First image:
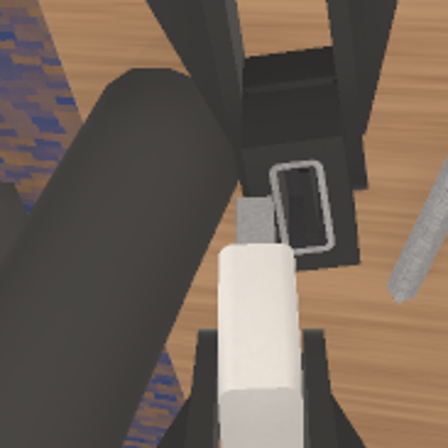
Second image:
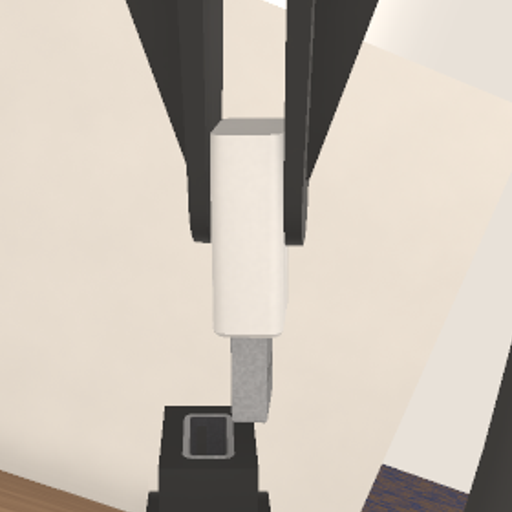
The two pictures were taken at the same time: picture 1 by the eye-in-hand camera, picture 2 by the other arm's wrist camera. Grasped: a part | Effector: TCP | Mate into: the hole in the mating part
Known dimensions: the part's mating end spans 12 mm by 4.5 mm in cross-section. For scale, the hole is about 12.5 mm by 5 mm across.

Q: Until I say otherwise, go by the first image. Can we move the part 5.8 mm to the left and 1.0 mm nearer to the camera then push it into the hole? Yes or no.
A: No. That move goes the wrong way. Roll the part 7° anticlockwise, as seen from its tail end. Move the part 5.8 mm to the right and 1.0 mm nearer to the camera. Then slide it straight in.
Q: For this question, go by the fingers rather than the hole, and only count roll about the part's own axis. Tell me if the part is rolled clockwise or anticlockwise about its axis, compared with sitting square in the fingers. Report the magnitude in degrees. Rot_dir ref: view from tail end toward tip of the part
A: anticlockwise, 2°
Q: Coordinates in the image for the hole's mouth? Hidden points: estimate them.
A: [302, 208]
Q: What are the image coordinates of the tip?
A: [256, 235]
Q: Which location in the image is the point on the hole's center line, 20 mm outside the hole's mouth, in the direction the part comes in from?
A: [306, 309]
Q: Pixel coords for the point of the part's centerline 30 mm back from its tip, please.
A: [261, 403]
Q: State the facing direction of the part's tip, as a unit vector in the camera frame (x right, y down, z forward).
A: [-0.02, -0.55, 0.84]
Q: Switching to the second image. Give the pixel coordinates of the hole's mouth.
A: [208, 435]
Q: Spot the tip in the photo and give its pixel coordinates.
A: [252, 404]
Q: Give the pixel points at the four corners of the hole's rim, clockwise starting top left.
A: [190, 416], [226, 416], [227, 455], [188, 455]
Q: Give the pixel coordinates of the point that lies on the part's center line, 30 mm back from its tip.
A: [251, 178]
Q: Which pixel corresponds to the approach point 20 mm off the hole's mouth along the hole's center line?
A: [208, 291]
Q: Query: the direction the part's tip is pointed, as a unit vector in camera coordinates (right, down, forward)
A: [0.02, 0.94, 0.35]
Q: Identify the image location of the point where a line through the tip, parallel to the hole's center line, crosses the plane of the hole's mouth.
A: [252, 434]
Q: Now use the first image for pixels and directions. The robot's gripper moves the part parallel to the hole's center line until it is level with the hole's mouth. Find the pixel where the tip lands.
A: [256, 215]
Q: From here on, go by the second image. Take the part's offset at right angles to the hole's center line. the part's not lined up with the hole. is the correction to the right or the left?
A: to the left
